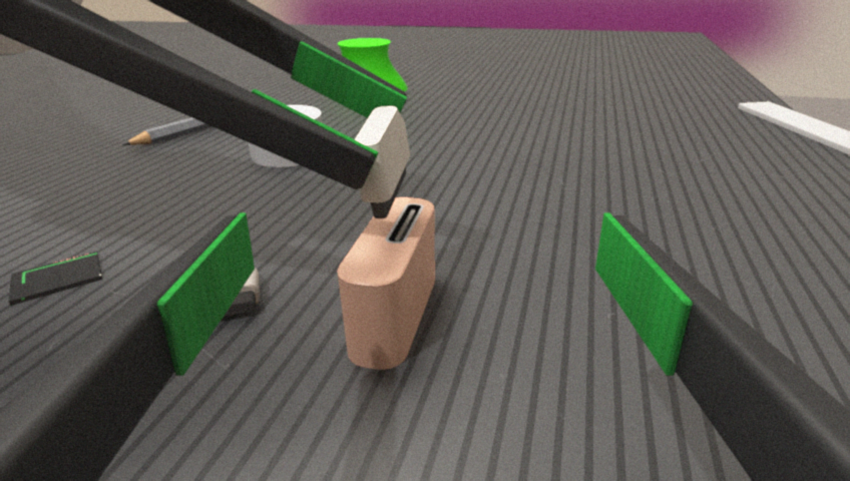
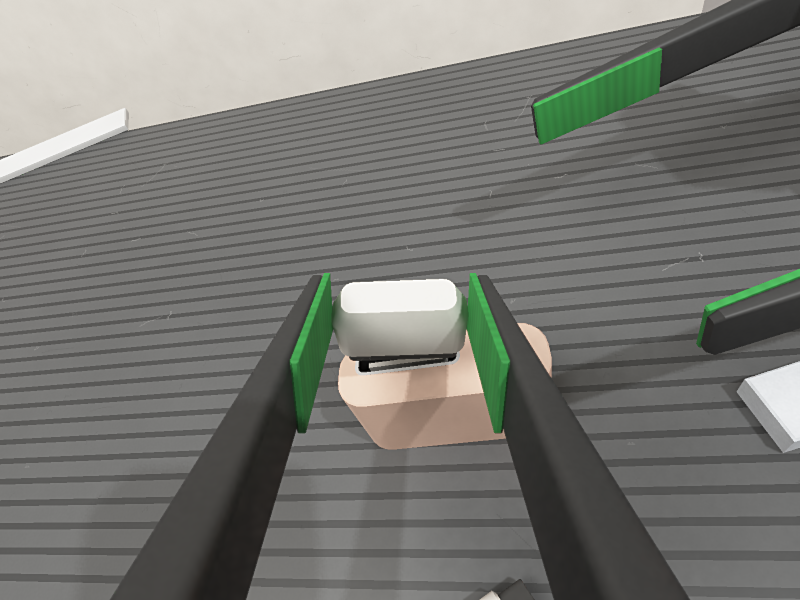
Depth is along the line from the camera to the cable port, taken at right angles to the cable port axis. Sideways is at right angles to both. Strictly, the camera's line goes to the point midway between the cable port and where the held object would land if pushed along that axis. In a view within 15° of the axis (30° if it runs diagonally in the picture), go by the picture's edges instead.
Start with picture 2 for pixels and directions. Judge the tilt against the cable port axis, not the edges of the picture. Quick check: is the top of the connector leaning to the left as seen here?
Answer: No.

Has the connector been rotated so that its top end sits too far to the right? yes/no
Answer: yes

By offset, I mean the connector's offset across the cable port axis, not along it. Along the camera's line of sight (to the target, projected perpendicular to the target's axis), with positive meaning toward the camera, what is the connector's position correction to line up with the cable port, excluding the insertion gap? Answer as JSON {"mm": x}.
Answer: {"mm": -5}

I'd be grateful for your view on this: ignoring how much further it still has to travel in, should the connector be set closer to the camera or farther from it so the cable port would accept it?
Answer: farther

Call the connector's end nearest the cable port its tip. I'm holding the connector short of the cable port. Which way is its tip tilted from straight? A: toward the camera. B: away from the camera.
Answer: B
